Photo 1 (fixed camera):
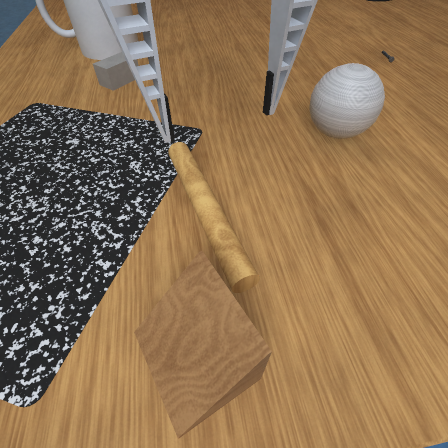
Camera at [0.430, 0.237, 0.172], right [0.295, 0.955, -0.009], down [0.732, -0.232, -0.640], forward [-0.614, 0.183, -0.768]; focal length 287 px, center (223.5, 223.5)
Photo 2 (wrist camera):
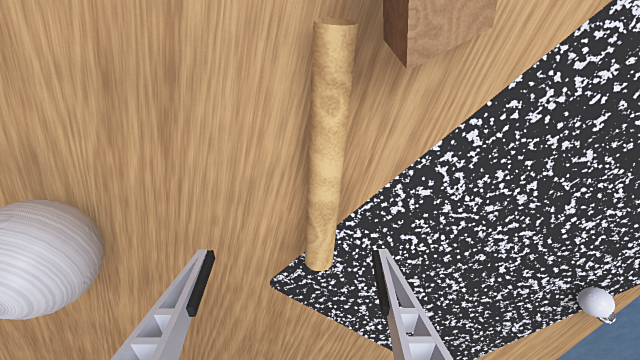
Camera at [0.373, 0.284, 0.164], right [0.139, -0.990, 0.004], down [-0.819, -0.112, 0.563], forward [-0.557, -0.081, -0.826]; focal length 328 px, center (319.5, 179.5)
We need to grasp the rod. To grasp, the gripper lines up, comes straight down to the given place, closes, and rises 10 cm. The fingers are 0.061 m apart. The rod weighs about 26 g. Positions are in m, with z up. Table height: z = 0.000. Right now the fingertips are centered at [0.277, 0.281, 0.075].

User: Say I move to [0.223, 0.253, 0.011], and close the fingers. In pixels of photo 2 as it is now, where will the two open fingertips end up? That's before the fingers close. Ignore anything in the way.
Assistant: [287, 241] and [381, 241]

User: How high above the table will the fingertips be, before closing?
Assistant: 0.011 m

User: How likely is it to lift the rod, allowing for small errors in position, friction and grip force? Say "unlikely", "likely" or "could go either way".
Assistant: could go either way
